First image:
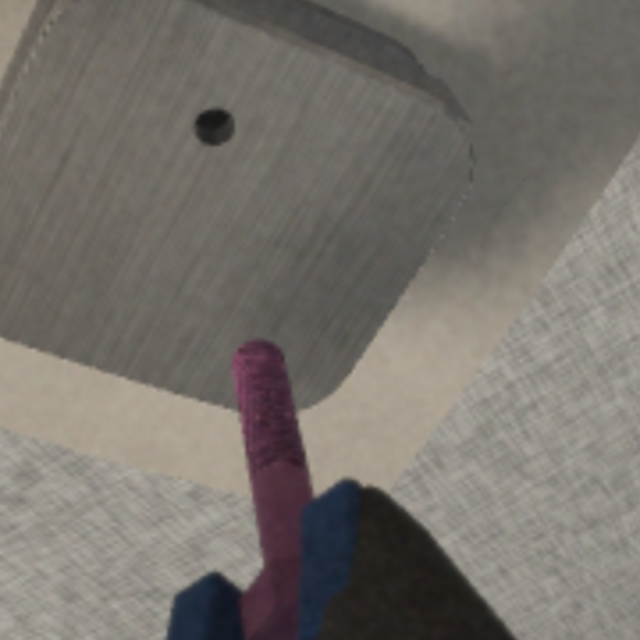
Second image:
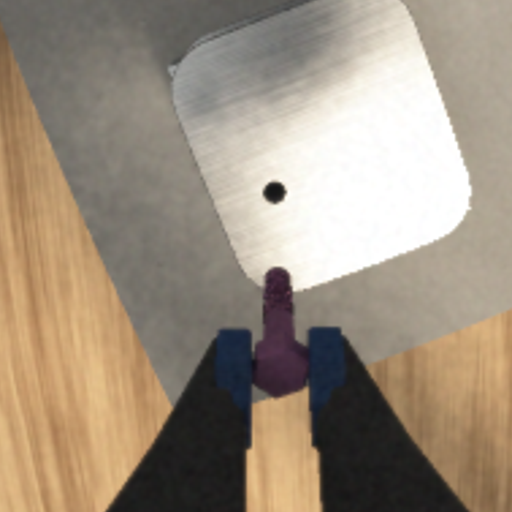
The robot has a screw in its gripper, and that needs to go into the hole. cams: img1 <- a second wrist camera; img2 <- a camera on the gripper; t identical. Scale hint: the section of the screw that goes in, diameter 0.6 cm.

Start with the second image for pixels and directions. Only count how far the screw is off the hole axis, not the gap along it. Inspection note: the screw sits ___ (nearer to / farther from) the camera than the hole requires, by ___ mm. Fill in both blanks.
Farther from, 2 mm
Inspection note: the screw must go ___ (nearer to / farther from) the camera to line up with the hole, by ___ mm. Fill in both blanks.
Nearer to, 2 mm
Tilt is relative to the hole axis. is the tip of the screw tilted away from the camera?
no
